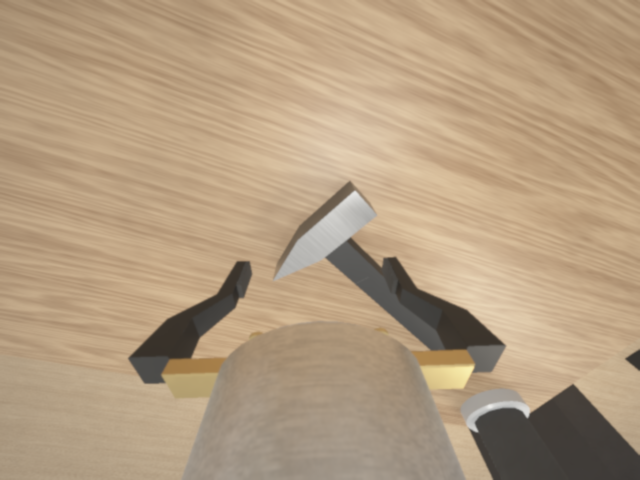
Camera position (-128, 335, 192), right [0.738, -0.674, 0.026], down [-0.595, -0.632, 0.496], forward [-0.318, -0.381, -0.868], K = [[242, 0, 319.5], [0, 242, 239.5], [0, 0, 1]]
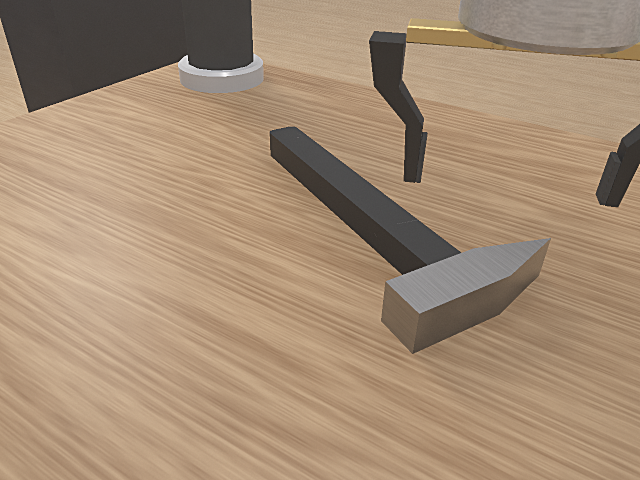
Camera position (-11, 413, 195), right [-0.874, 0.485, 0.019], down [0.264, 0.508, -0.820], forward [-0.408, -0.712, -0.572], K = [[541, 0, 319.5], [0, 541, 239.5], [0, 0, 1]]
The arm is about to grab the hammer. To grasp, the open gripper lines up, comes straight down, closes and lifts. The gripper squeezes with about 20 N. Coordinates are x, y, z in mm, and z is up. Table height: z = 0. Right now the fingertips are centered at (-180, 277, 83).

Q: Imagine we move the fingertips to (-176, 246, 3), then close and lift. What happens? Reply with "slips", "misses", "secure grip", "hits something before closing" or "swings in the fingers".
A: hits something before closing

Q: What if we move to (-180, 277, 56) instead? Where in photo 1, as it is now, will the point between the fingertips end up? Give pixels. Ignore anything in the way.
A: (316, 241)

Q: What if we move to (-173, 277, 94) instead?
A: (327, 271)
